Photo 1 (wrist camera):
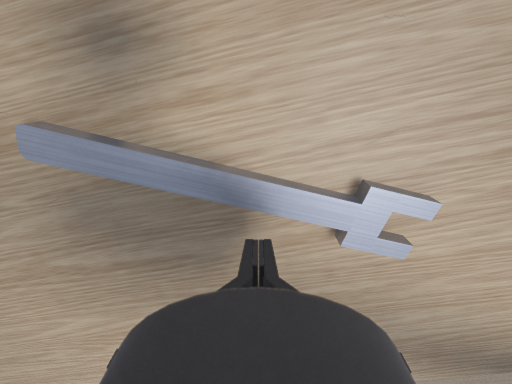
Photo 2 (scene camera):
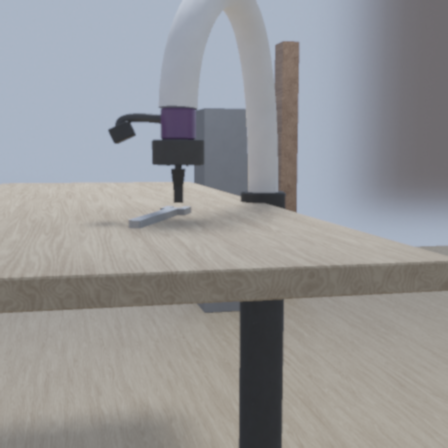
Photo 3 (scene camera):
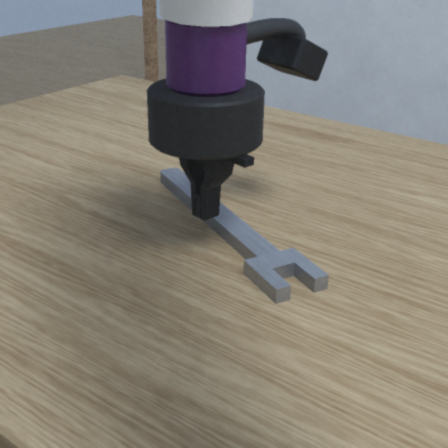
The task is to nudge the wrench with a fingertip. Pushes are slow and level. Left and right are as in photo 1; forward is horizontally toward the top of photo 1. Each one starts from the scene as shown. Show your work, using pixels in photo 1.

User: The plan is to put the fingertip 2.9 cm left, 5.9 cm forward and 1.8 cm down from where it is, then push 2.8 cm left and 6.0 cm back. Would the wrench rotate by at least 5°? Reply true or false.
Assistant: Center of mass: [255, 191]
Path: [200, 131] to [164, 231]
Looking along the push, its line passes 3.9 cm right of the center of mass.
Pushing on the right turns it counterclockwise.
Answer: true

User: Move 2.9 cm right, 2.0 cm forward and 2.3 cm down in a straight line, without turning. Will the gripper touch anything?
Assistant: Path of the gripper's tip: [258, 250] to [308, 197]
Height above the table: 2.4 cm to 0.1 cm
After 2.5 cm, a finger hits the wrench at [287, 218].
Answer: Yes

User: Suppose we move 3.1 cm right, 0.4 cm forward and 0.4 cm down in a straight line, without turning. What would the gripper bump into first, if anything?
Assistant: Path of the gripper's tip: [258, 250] to [315, 240]
Height above the table: 2.4 cm to 2.0 cm
Nothing is in the way.
Answer: Nothing
